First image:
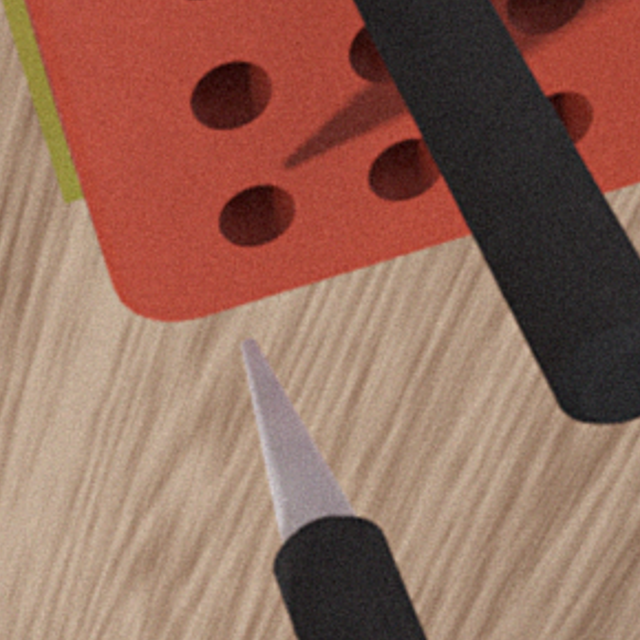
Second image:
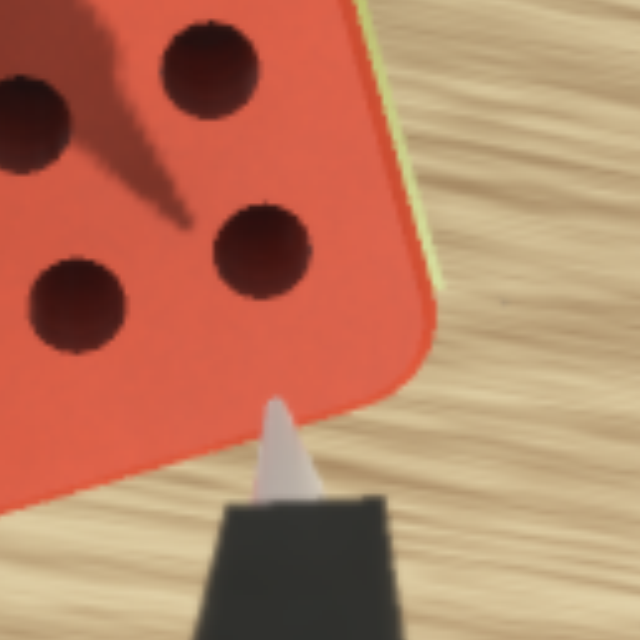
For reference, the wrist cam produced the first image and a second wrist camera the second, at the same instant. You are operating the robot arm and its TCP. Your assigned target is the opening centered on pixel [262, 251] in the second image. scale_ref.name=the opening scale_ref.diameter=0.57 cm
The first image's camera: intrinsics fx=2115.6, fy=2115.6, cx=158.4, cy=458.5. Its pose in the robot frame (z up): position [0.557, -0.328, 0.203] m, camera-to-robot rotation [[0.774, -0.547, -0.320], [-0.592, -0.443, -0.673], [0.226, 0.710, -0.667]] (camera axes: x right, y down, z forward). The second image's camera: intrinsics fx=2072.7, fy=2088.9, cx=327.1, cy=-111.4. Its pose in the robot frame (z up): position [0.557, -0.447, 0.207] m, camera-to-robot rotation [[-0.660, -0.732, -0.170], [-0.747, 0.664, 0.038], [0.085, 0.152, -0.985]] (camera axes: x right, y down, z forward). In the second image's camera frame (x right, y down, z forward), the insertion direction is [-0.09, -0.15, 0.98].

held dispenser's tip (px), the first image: [248, 343]
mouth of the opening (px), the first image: [257, 216]
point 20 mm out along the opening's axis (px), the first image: [336, 412]
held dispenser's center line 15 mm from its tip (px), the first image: [310, 506]
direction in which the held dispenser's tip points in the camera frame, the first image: [-0.23, -0.70, 0.67]
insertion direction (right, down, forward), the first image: [-0.23, -0.71, 0.67]
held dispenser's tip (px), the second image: [275, 407]
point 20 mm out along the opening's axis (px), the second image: [285, 386]
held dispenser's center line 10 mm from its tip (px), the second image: [287, 492]
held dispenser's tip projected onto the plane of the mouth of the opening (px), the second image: [262, 318]
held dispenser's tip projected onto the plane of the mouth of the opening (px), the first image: [202, 221]

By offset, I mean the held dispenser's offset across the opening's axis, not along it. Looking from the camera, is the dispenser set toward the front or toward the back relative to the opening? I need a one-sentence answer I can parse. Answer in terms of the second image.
It is set toward the back.

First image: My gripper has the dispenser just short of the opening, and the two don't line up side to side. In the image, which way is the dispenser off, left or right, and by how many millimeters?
Left, 3.7 mm

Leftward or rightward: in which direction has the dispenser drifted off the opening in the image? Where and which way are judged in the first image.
Leftward
